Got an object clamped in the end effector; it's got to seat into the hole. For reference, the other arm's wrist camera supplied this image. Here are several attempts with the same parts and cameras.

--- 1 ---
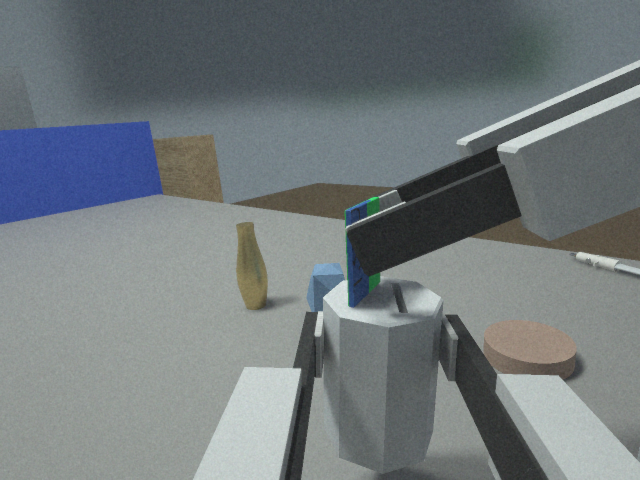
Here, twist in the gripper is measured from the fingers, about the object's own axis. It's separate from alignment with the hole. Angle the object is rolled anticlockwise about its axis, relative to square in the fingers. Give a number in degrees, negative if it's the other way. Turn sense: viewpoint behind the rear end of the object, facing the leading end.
-25
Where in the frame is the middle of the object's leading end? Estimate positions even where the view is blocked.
(365, 293)

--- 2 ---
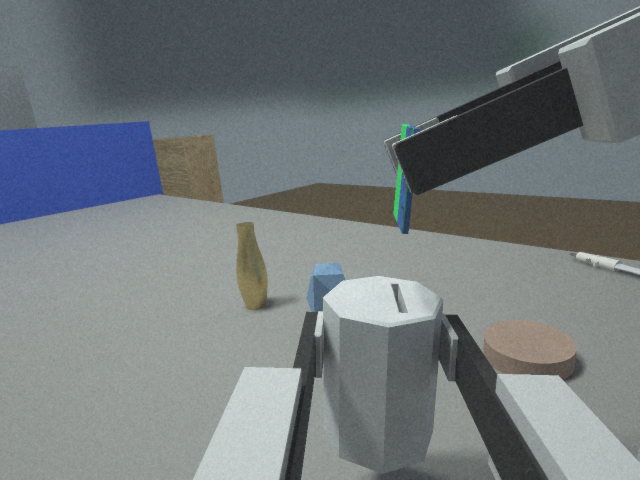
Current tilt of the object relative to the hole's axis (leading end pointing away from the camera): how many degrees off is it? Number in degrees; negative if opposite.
3
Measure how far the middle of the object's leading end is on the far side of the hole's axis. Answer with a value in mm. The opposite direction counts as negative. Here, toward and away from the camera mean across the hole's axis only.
5.0
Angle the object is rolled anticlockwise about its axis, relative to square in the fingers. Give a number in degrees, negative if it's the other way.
0
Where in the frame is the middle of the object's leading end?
(400, 223)

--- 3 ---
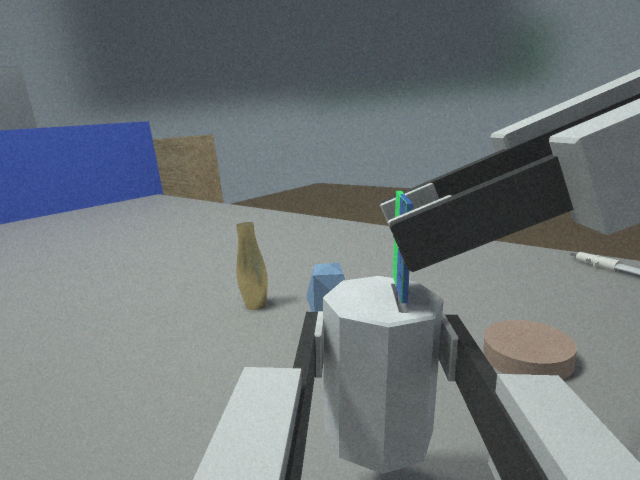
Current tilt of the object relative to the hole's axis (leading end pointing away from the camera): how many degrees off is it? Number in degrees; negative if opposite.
0
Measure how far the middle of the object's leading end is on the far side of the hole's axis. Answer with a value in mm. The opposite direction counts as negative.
0.0
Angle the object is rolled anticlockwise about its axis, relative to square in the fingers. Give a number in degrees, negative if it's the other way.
0
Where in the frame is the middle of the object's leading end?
(399, 288)

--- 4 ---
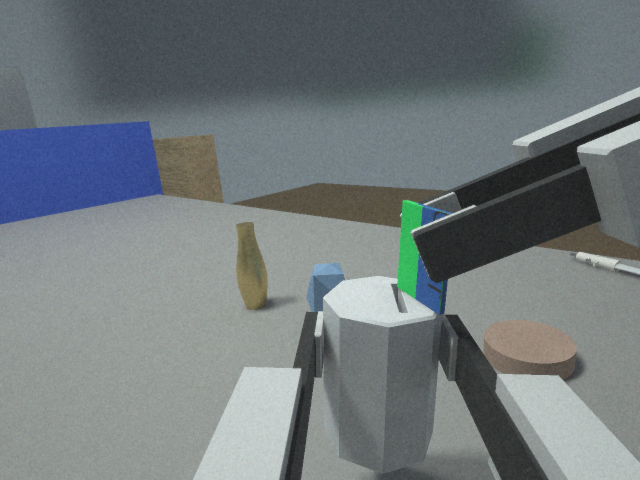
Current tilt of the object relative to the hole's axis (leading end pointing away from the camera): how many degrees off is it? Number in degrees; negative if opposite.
-1
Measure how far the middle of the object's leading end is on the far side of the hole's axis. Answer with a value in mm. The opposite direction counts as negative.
-1.9
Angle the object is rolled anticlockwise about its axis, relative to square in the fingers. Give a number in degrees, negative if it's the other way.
25
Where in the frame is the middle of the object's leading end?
(418, 299)

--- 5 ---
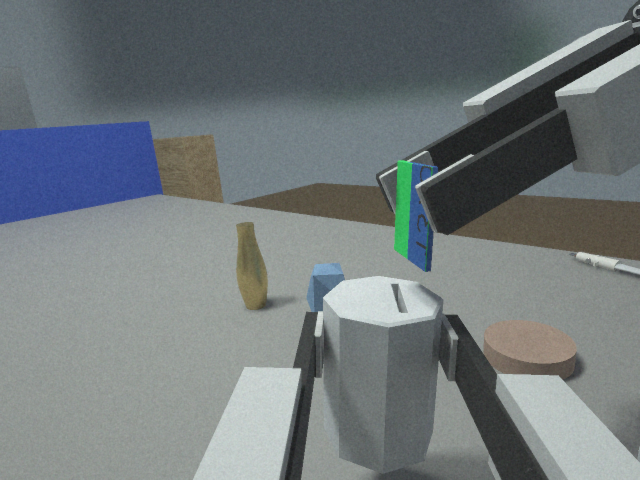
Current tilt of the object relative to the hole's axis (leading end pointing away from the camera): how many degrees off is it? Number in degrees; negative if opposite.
0
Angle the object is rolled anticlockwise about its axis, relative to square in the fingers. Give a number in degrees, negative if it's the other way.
-2
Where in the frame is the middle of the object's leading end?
(410, 259)

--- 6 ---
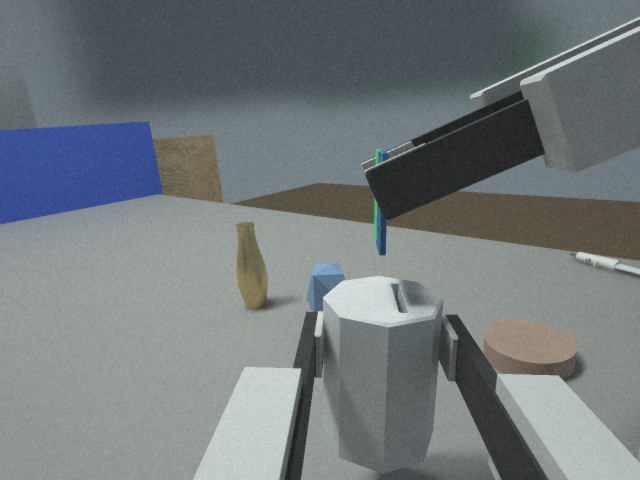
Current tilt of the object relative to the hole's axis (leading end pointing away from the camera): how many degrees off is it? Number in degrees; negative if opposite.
-1
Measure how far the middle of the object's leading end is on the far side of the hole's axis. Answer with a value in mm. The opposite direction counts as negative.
3.8
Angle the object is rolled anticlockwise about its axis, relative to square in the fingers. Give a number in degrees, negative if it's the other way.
0
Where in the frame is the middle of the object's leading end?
(379, 245)

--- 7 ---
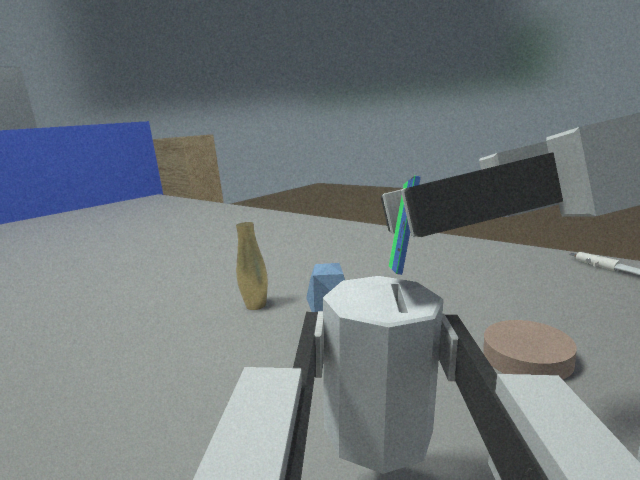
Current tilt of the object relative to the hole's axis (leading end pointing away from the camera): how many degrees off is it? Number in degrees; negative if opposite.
-15
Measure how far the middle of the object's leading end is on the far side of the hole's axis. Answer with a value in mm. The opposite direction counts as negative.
4.1
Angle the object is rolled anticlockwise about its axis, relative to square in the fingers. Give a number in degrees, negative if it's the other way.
-8
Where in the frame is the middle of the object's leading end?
(394, 270)

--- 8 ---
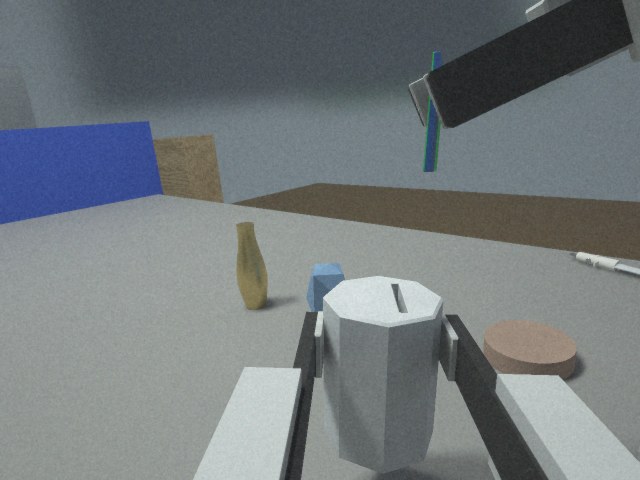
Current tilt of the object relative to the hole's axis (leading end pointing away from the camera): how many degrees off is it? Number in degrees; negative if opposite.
-5
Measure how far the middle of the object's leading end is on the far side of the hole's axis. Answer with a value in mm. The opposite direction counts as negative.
-0.4
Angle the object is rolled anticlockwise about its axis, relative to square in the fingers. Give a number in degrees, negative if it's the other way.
-17
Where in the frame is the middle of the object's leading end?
(430, 171)
